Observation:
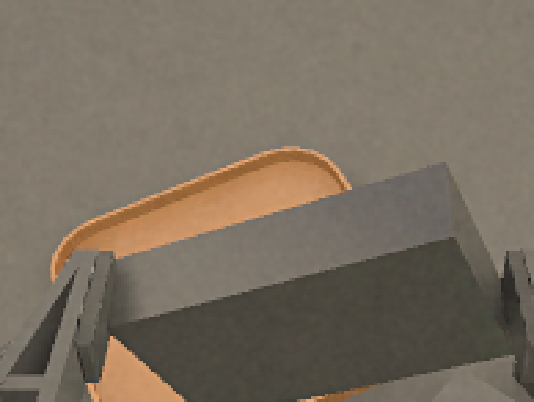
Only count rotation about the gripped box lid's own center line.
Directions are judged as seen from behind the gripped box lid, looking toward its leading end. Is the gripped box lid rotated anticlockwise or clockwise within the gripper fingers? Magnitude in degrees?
Anticlockwise, 24 degrees
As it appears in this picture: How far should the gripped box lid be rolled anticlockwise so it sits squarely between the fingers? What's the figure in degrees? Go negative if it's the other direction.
-24
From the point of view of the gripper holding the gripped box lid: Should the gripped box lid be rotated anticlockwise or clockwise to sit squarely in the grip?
Clockwise
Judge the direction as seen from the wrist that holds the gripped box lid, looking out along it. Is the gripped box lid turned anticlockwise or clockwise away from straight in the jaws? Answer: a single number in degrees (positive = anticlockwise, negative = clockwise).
24
